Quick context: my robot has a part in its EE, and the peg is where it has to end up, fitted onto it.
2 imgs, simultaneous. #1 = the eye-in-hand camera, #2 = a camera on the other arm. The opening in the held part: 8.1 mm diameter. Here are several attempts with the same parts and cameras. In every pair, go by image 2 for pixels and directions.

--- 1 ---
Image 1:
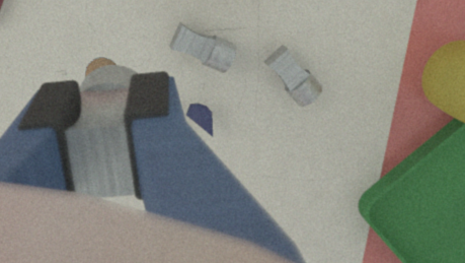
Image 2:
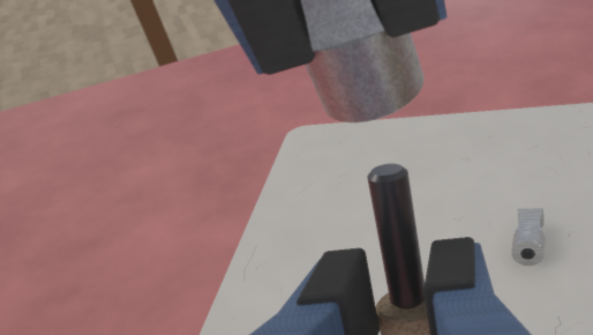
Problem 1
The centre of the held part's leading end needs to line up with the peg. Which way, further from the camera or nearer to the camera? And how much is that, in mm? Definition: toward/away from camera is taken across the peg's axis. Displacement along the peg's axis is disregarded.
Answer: 1.2 mm nearer

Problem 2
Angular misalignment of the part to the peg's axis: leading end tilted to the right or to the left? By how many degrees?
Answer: 10° right

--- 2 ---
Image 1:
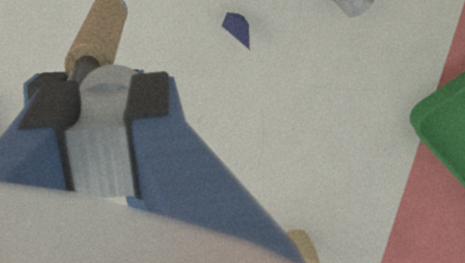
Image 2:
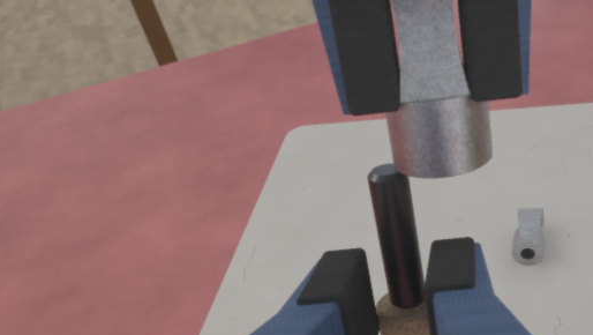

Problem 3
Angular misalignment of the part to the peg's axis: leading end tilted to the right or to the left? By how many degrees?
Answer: 0°
